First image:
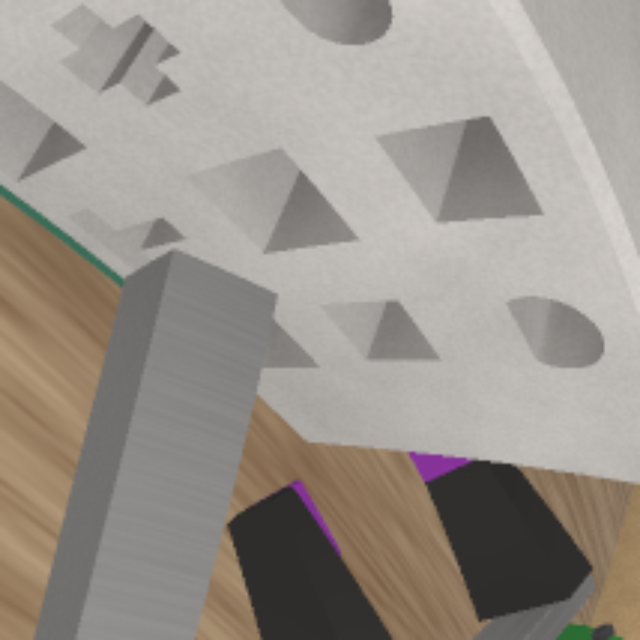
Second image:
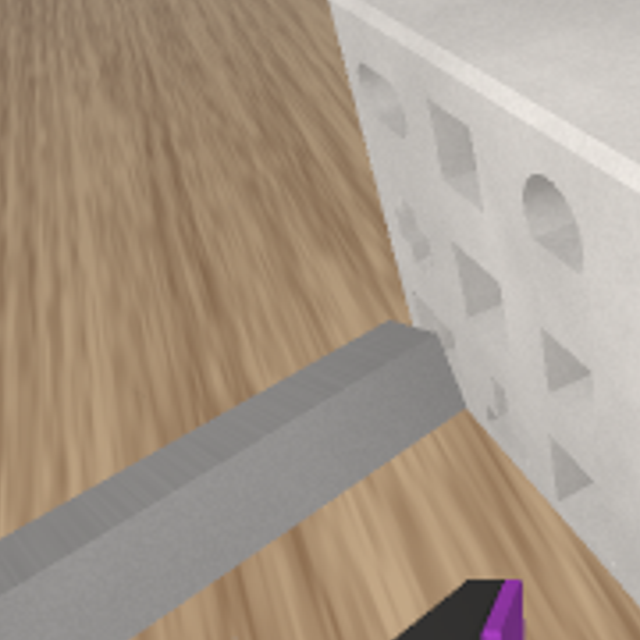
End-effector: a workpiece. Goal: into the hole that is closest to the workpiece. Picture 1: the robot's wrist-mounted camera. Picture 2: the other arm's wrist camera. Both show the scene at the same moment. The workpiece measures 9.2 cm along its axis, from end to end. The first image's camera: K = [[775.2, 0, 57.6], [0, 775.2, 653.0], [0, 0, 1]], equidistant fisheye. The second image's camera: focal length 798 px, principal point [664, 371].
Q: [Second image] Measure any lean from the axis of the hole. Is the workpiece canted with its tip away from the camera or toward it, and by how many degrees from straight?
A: Tip away from the camera, 10°
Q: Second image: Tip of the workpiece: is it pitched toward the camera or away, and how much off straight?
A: Away, 10°
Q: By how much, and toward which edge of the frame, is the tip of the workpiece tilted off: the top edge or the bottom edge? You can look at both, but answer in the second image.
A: 8° toward the top edge
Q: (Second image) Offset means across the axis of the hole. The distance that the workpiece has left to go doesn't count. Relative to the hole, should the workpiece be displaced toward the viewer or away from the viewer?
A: Toward the viewer
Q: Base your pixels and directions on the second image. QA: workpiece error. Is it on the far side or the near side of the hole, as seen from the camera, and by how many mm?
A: Far side, 4.2 mm
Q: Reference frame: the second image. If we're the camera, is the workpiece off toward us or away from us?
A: away from us
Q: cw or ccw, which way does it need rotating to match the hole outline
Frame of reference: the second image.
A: cw
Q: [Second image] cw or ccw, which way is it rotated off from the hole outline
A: ccw
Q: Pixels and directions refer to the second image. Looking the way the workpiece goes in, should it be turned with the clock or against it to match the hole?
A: With it
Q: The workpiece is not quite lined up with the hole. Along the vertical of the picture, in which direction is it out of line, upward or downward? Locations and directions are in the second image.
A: Downward
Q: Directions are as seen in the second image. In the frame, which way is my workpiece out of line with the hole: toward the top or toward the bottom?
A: bottom
